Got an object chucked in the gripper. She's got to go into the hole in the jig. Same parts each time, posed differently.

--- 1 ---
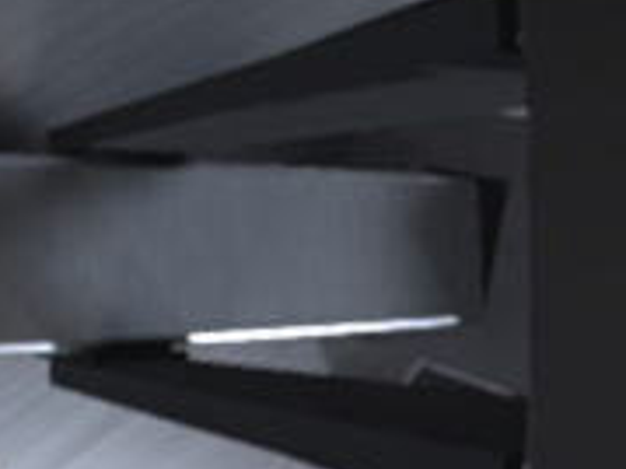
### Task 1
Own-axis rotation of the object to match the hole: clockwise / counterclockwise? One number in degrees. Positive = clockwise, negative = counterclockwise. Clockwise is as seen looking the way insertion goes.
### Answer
14.3
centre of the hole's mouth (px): [440, 238]
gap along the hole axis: 2.8 mm

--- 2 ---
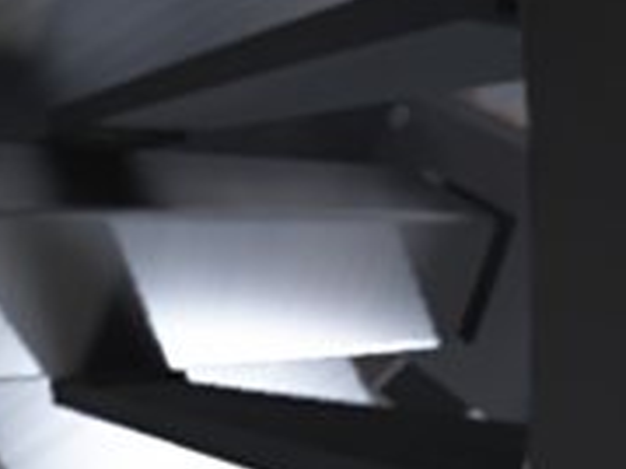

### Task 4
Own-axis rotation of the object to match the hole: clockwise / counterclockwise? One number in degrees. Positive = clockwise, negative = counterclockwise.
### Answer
0.0
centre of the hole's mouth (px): [447, 254]
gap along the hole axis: 7.0 mm

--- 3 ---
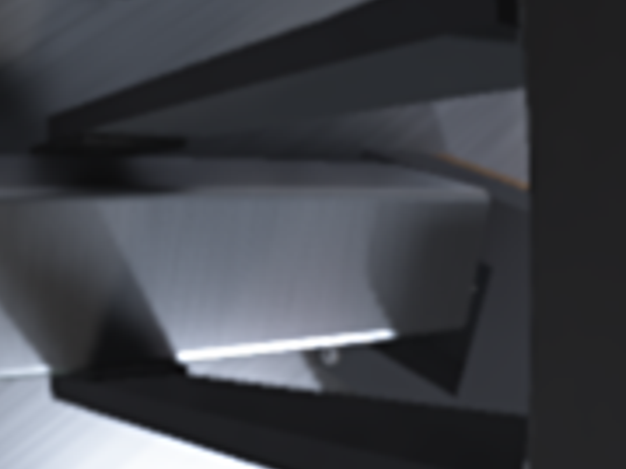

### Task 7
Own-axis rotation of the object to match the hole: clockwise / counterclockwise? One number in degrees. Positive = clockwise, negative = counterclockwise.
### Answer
3.5
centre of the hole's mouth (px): [425, 308]
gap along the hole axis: 4.6 mm

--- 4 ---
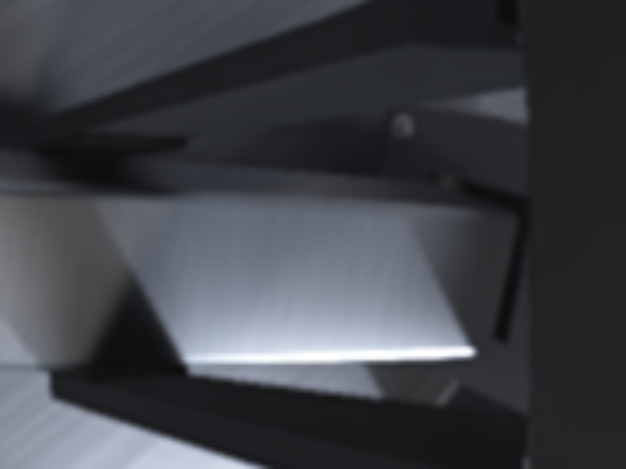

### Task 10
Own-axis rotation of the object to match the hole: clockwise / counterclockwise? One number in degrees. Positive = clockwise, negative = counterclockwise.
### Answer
-2.3
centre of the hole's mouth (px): [468, 254]
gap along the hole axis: 3.5 mm

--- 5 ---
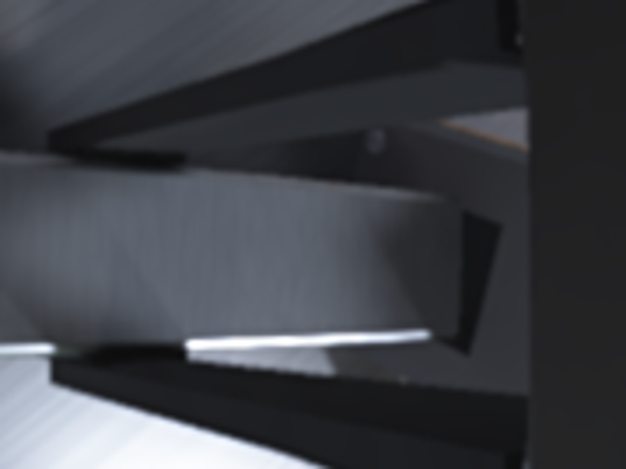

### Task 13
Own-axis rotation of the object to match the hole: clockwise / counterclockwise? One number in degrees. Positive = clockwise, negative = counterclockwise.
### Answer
17.1
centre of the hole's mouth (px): [435, 269]
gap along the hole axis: 6.8 mm

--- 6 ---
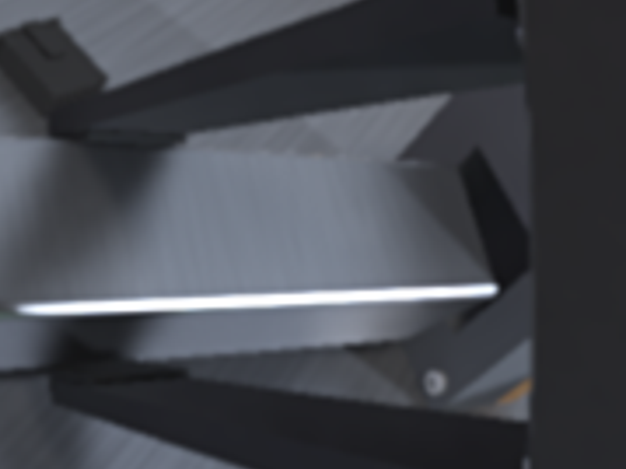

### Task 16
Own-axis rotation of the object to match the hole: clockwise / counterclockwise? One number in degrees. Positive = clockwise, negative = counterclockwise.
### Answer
-13.1
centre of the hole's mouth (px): [467, 241]
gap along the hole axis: 10.2 mm

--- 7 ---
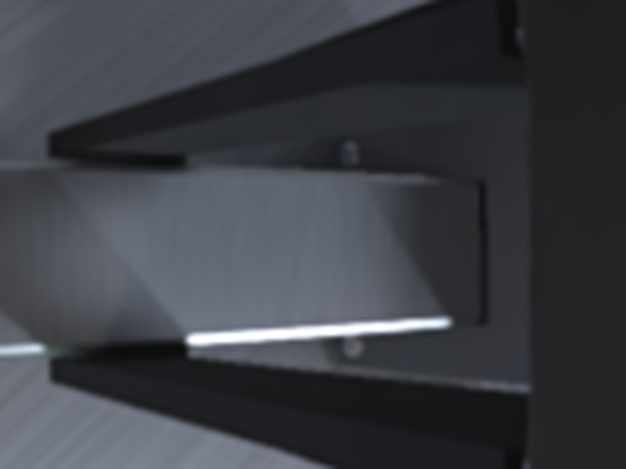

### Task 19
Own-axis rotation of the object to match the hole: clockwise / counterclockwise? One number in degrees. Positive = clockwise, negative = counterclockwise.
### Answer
0.0
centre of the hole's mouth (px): [434, 253]
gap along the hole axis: 2.2 mm
